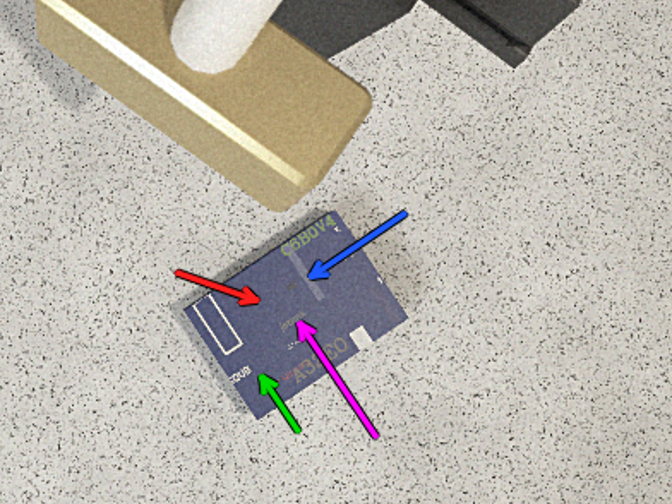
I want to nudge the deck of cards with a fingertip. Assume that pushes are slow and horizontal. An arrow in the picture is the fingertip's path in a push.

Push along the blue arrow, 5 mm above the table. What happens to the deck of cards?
It slides, and turns counterclockwise by about 10° (seen from above).
